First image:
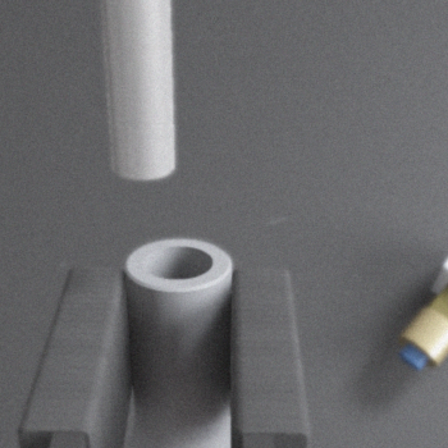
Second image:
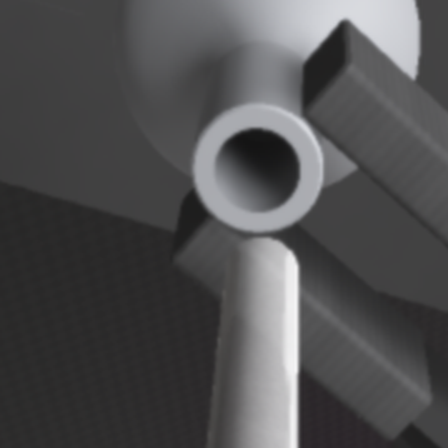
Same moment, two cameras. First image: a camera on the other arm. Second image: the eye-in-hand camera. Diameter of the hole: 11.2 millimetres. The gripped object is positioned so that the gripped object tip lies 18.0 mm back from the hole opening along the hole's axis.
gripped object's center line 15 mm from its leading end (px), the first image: [138, 60]

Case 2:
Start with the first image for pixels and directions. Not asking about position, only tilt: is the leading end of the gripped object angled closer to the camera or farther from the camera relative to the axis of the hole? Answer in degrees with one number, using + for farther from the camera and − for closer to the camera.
0.0
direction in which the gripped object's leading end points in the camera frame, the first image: [0.01, 0.83, 0.56]
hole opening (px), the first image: [178, 262]
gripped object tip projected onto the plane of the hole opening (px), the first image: [148, 278]
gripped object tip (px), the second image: [261, 272]
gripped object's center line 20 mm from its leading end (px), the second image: [257, 339]
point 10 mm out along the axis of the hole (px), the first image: [176, 204]
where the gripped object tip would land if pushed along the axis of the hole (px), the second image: [264, 220]
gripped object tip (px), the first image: [143, 167]

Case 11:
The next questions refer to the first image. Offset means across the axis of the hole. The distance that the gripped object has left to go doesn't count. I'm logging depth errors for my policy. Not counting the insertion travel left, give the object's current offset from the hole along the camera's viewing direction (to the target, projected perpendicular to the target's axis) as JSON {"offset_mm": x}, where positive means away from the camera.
{"offset_mm": -5}
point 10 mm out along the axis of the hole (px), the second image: [255, 197]
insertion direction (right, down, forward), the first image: [0.01, 0.83, 0.56]
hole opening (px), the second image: [257, 170]

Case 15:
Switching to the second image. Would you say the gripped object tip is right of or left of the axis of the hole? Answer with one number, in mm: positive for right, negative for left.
1

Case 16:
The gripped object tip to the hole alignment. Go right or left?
left
